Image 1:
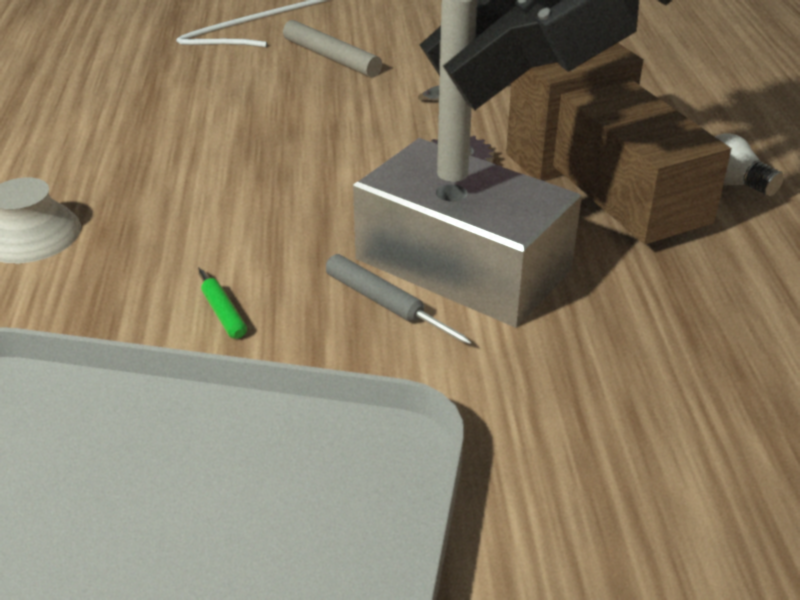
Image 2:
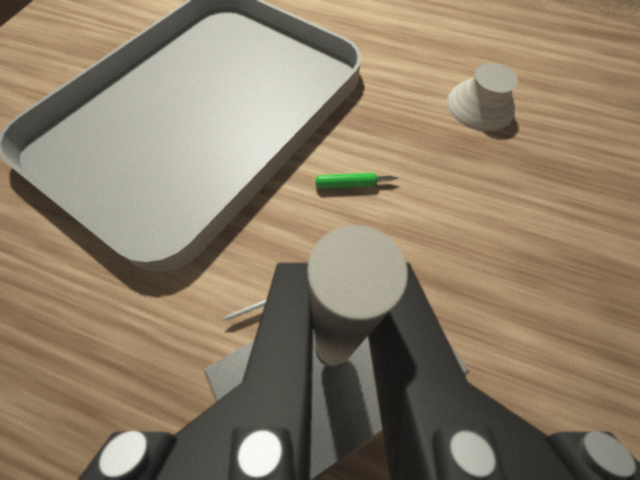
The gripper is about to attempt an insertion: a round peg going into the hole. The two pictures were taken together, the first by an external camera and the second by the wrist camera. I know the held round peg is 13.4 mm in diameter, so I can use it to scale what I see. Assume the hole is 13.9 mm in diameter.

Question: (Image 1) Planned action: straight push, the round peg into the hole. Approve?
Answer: Yes. It's lined up and straight, so push it straight in.
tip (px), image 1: (452, 173)
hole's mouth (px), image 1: (451, 192)
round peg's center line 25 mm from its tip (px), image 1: (454, 121)
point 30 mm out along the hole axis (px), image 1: (453, 131)
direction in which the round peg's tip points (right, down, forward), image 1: [0.00, 0.78, 0.63]
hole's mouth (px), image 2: (333, 347)
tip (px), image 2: (334, 345)
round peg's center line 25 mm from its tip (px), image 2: (337, 333)
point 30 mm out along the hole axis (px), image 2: (337, 335)
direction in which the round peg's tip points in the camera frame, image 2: [0.00, 0.42, 0.91]
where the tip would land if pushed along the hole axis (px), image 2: (333, 348)
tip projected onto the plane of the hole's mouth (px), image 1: (452, 192)
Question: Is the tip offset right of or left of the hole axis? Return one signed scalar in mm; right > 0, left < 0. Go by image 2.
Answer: 0.0
